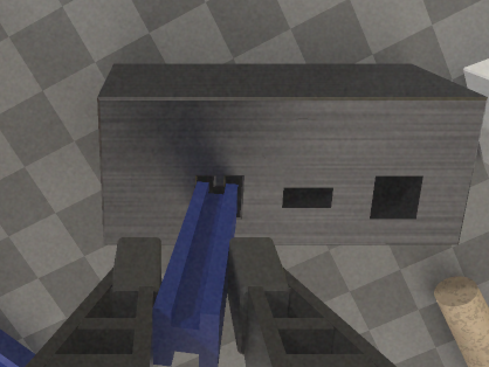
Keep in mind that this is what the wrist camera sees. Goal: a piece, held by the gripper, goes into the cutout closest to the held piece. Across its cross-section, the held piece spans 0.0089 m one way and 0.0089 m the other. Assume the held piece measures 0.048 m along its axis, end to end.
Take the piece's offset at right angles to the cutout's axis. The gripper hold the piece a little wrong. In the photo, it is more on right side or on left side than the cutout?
Left side
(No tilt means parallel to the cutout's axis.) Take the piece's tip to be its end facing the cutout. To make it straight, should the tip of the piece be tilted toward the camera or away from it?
The tip should be tilted 5° toward the camera.
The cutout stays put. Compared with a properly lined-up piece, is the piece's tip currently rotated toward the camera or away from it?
The tip is rotated 5° away from the camera.
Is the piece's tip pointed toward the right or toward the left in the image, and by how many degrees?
Toward the right, 9°
